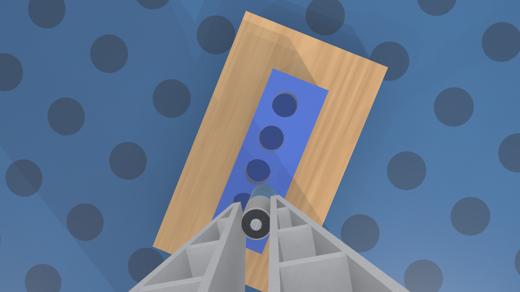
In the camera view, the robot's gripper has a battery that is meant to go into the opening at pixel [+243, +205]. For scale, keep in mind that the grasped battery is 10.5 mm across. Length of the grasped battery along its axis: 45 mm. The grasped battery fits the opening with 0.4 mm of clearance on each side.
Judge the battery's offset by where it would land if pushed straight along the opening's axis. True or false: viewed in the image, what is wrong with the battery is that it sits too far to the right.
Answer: True

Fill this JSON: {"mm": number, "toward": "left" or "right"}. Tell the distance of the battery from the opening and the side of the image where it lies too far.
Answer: {"mm": 9.0, "toward": "right"}

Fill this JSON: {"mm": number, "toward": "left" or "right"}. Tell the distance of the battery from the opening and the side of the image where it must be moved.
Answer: {"mm": 9.0, "toward": "left"}

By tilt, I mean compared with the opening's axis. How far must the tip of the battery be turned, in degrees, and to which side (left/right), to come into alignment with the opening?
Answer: 1.6 degrees, left

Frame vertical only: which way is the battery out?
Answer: Toward the top

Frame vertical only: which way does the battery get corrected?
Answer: Toward the bottom

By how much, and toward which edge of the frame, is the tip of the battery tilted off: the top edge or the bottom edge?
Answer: 2.6° toward the top edge
